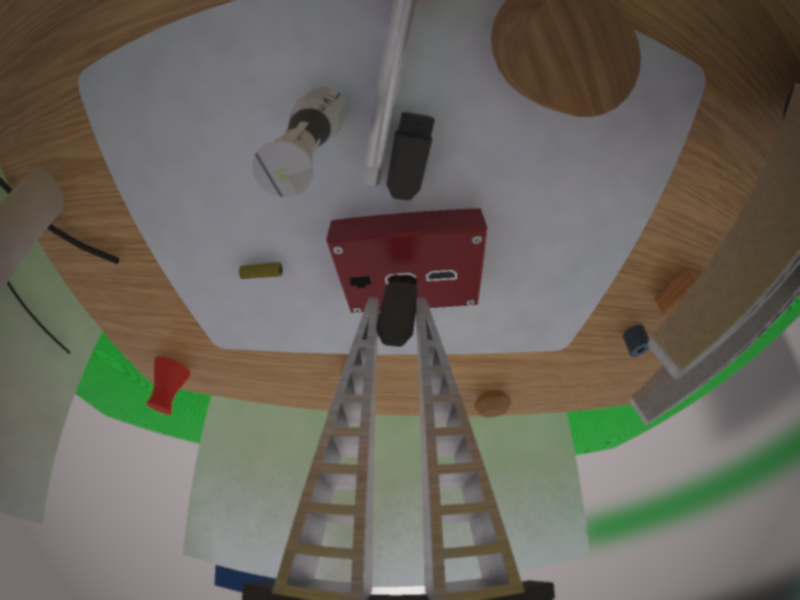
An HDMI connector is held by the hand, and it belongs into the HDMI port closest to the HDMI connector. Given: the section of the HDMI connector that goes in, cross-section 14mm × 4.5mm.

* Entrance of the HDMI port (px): (400, 278)
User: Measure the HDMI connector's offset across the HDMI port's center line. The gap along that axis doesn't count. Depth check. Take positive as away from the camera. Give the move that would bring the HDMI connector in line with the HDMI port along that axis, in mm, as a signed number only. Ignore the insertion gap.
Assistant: +7
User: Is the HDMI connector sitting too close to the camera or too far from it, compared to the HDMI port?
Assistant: Too close
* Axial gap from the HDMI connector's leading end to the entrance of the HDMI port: 7 mm
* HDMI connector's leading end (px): (403, 278)
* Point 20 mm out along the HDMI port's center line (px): (400, 306)
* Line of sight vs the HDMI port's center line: 46°
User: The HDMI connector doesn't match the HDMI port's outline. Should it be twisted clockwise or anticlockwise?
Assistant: anticlockwise
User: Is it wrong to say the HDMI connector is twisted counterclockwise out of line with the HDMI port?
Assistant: Yes
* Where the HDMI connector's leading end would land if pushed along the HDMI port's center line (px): (403, 268)
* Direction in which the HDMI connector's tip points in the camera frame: [0.12, -0.69, 0.72]
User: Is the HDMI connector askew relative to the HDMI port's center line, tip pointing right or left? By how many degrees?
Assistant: 7° right
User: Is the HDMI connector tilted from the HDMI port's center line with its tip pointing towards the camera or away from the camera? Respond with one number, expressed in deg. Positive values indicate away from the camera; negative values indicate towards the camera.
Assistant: 6
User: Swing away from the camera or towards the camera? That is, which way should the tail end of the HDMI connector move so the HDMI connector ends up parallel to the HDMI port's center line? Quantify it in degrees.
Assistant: 6° away
